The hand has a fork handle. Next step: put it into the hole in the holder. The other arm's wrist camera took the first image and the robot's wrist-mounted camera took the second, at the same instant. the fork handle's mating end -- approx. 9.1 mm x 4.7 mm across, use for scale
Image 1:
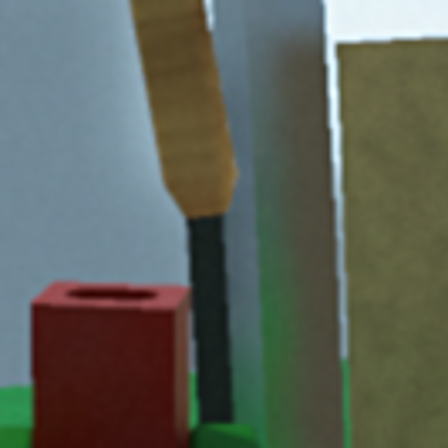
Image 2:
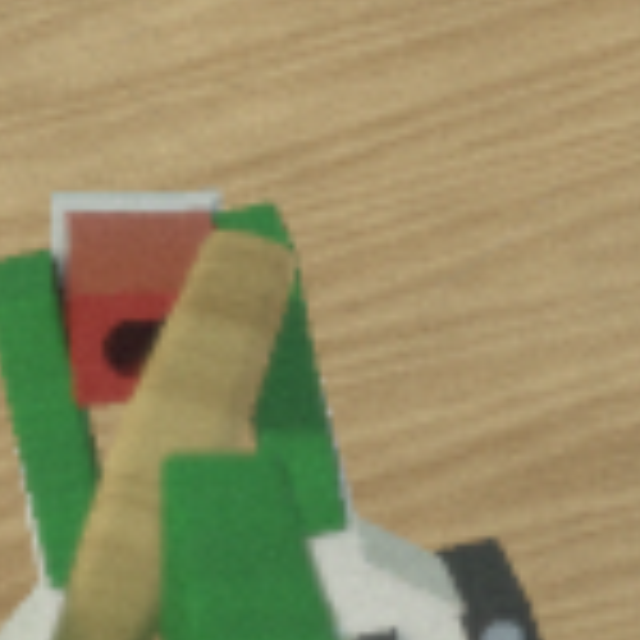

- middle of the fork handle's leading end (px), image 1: [206, 213]
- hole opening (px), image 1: [112, 294]
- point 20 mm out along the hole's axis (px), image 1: [110, 113]
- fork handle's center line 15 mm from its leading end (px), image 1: [183, 87]
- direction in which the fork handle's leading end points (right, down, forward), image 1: [0.18, 0.98, 0.12]
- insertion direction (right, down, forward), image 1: [0.01, 0.99, 0.16]
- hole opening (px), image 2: [155, 348]
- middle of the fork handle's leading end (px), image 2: [252, 250]
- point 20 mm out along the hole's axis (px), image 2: [167, 407]
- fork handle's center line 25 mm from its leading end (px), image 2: [226, 318]
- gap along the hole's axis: 0.74 cm
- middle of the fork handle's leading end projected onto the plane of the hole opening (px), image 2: [245, 232]
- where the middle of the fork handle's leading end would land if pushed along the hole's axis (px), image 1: [206, 275]

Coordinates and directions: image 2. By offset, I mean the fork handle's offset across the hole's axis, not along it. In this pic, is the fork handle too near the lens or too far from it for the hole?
Too near

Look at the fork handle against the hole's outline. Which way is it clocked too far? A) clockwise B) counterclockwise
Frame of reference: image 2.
A

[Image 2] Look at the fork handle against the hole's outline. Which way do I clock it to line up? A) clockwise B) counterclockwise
B

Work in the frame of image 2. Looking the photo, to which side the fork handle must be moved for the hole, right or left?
Left

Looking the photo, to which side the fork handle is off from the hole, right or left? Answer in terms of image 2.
Right

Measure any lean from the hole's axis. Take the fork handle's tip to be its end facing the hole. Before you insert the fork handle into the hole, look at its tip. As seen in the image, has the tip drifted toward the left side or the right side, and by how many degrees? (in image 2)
The right side, 10 degrees

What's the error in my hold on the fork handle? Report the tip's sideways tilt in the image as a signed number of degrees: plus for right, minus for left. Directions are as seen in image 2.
10°
